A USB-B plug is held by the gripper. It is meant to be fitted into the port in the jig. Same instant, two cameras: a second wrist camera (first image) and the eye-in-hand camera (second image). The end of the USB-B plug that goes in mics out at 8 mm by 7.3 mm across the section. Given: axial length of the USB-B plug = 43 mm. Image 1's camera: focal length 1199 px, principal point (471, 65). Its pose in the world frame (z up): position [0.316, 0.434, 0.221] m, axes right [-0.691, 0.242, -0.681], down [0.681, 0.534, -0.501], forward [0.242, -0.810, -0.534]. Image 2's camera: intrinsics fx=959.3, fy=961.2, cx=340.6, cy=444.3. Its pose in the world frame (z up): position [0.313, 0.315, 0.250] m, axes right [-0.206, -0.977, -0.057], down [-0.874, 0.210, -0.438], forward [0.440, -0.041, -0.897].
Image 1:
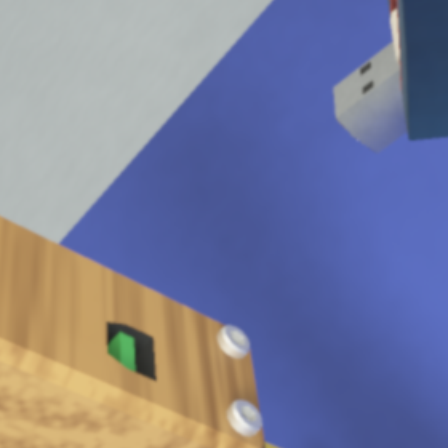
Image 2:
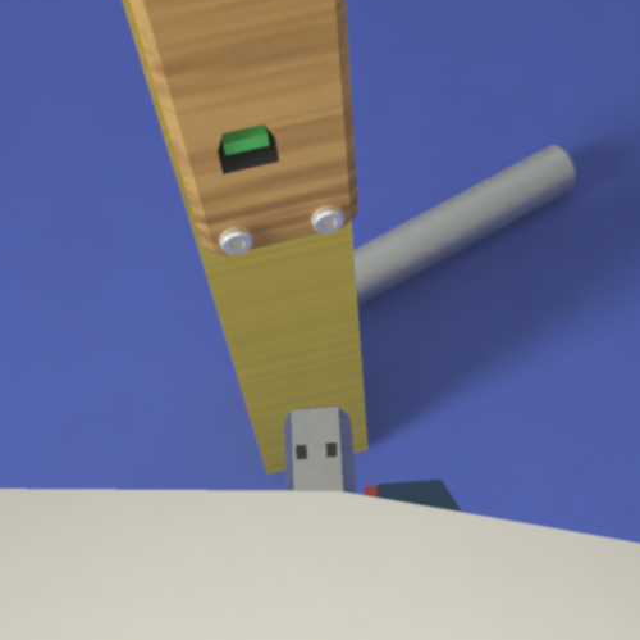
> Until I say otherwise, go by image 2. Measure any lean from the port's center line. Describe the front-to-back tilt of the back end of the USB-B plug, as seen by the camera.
Leaning away from the camera

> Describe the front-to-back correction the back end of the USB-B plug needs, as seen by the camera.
Leaning toward the camera

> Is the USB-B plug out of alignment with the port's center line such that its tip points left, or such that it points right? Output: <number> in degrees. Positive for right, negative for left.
11

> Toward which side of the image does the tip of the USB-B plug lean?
Right

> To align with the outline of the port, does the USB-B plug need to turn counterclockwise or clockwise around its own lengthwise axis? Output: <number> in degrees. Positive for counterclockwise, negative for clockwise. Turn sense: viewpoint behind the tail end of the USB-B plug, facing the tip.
-1
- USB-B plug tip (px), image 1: (353, 118)
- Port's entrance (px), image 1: (131, 348)
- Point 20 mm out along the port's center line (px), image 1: (227, 248)
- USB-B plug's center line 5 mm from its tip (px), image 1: (383, 96)
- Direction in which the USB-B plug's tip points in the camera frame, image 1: [-0.75, 0.56, 0.34]
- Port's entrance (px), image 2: (247, 148)
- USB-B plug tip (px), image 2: (317, 419)
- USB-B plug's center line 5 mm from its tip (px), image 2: (319, 457)
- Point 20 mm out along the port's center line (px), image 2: (276, 259)
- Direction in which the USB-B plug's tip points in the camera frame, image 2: [-0.05, -0.92, 0.39]
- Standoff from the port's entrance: 45 mm
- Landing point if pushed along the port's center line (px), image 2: (246, 149)
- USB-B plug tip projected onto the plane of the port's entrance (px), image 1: (131, 349)

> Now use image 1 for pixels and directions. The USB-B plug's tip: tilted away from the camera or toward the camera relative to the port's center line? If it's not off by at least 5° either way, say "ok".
Away

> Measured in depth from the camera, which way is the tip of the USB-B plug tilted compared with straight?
Away from the camera
